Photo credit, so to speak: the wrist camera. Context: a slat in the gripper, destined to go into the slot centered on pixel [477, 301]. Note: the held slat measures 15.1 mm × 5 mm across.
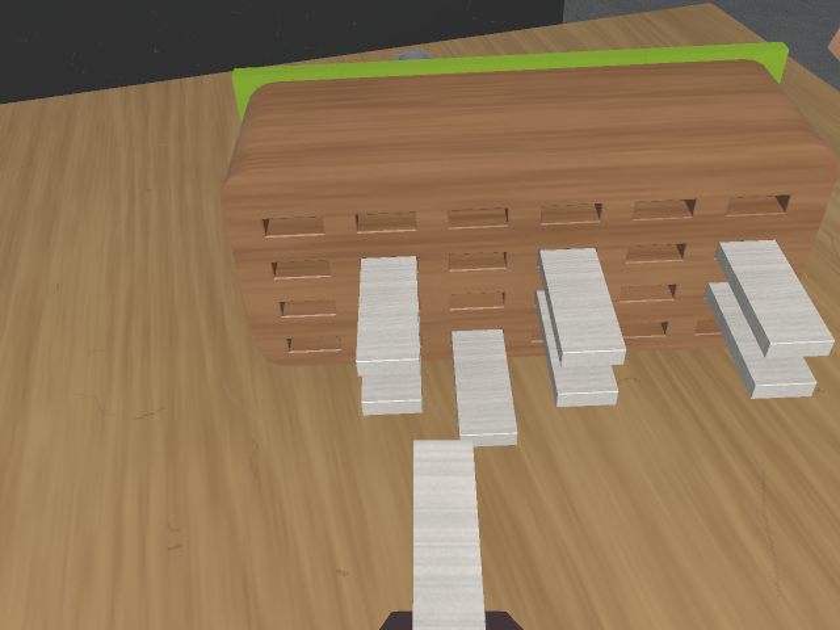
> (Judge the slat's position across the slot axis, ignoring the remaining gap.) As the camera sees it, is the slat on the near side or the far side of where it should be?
the far side
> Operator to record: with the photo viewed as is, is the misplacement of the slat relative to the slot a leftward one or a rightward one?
Leftward
